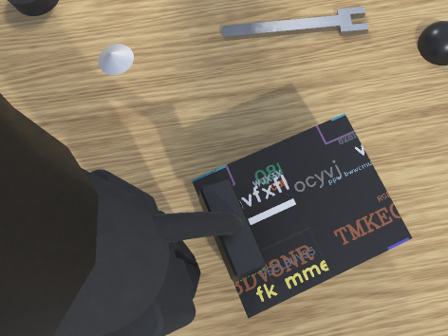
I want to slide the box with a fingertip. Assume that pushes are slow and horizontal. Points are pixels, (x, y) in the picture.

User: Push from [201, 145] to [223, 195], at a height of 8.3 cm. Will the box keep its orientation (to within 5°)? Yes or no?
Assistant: No
